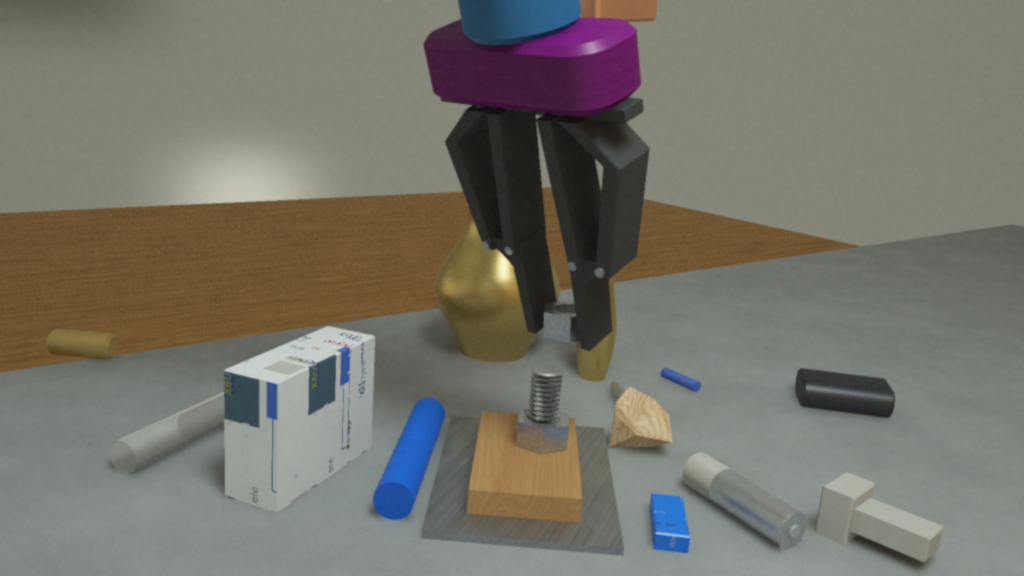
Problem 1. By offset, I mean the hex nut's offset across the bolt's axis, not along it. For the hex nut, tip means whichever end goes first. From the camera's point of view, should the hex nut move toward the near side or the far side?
Toward the near side.
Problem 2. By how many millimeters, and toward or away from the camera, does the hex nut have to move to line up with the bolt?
11.8 mm toward the camera.
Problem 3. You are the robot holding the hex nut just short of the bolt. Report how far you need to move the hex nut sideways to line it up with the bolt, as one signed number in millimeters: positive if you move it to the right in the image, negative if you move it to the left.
-9.1 mm
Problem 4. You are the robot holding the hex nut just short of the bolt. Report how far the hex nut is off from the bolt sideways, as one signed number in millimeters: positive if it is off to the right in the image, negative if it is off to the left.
+9.1 mm
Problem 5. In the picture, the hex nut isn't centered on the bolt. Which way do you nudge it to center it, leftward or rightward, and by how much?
Leftward, 9.1 mm
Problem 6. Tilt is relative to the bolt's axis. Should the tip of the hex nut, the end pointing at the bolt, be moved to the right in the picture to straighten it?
No
